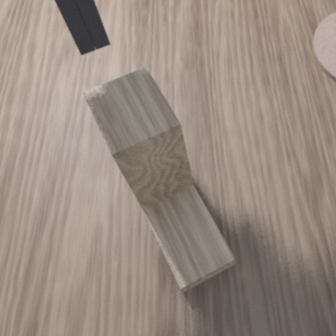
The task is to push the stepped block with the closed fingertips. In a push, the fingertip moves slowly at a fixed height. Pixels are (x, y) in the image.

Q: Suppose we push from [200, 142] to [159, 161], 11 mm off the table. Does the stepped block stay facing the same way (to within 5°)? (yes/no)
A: no
